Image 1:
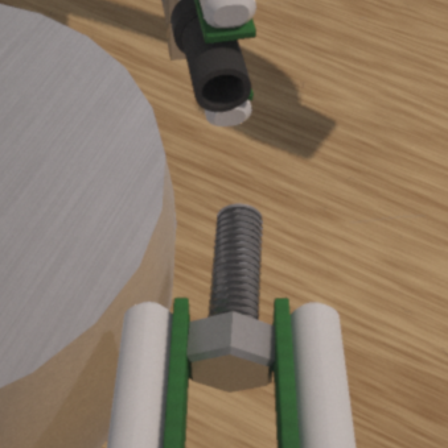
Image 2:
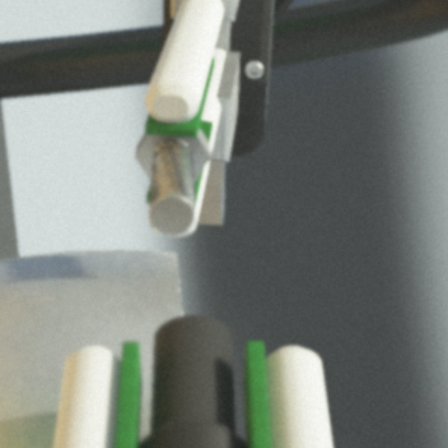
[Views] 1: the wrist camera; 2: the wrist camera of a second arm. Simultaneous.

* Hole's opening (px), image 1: [223, 91]
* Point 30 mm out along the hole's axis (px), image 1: [255, 213]
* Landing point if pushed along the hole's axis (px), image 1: [212, 105]
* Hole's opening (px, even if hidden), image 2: [192, 340]
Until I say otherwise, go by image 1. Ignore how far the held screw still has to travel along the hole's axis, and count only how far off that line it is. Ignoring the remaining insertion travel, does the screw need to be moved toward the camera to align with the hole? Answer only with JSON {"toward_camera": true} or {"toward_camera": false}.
{"toward_camera": true}
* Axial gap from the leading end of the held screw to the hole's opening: 27.5 mm
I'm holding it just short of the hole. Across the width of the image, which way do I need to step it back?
To the right.
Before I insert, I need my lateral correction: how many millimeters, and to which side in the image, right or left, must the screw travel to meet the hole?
2.6 mm, right
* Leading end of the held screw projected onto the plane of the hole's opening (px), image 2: [168, 349]
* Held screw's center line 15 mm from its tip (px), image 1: [235, 293]
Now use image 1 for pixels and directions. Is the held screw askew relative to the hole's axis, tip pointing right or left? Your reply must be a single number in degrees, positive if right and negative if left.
14
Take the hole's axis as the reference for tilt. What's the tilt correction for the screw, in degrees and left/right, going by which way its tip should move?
14° left
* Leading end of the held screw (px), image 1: [239, 216]
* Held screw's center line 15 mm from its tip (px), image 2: [172, 175]
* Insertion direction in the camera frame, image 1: [-0.18, -0.75, 0.63]
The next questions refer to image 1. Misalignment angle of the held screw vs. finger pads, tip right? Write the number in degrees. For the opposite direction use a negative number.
3
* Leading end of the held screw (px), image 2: [172, 216]
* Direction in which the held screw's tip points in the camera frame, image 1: [0.06, -0.77, 0.63]
